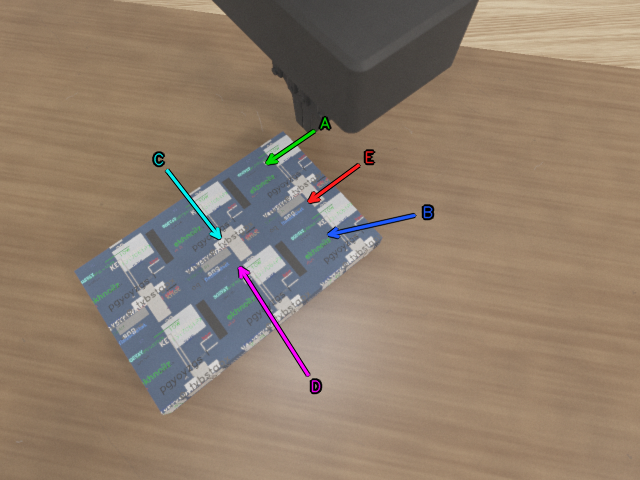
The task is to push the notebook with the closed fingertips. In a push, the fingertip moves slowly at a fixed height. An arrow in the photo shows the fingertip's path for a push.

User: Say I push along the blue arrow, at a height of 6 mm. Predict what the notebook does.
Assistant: It slides along with almost no turn.
